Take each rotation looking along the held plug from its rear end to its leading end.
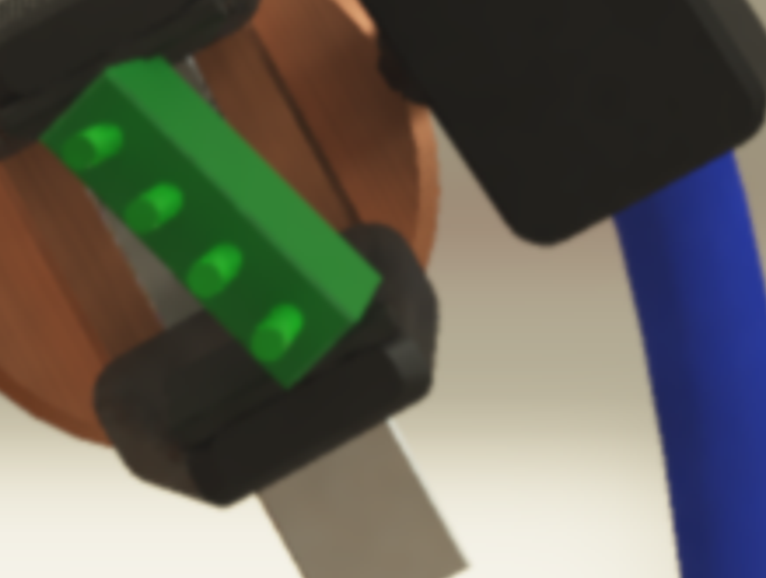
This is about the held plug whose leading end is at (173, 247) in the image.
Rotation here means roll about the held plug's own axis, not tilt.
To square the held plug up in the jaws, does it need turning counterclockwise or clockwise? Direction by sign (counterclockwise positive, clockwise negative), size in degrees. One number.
16

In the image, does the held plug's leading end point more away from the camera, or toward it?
Toward

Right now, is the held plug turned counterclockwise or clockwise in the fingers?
Clockwise
